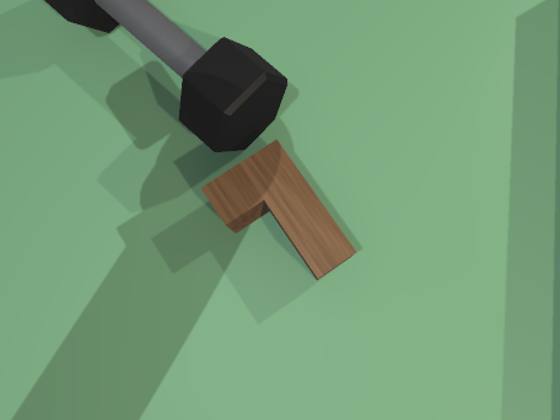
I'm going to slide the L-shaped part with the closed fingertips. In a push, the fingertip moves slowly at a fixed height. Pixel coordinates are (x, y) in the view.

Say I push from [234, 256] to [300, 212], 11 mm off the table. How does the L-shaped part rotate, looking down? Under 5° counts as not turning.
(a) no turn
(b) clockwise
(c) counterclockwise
c
